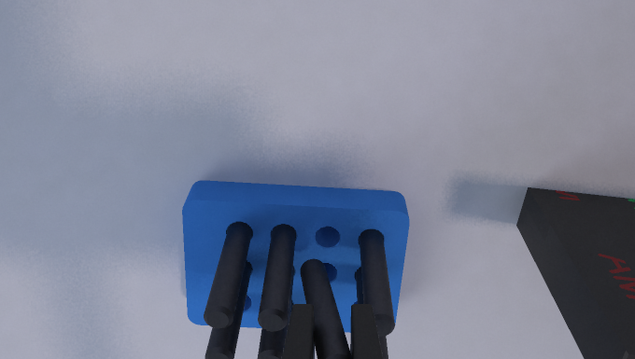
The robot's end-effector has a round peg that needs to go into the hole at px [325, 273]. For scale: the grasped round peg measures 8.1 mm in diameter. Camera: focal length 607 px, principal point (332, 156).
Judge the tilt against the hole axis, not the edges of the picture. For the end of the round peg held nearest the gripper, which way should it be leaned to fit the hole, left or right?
left
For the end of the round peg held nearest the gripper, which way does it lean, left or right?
right
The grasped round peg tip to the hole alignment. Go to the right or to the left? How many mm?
Right, 4.2 mm
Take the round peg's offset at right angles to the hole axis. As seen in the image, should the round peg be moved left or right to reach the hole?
Right
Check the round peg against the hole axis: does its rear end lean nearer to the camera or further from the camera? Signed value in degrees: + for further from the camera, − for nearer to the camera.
-11
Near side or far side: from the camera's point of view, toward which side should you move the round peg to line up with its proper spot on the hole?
Far side
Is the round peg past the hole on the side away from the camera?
No
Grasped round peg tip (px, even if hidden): (312, 269)
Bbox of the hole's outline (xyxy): [313, 263, 337, 283]
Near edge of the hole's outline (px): (325, 263)
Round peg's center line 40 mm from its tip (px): (329, 338)
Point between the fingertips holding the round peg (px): (332, 332)
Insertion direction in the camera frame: [0.00, -0.44, 0.90]
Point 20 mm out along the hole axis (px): (324, 311)
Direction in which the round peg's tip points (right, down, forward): [-0.14, -0.26, 0.95]
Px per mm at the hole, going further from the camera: 2.4
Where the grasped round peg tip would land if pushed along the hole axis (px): (313, 244)
